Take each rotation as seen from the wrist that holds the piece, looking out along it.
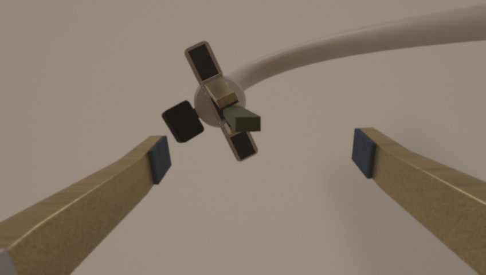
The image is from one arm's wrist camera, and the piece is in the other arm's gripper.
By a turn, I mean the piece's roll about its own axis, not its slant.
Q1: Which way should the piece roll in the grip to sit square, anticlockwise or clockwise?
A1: Clockwise
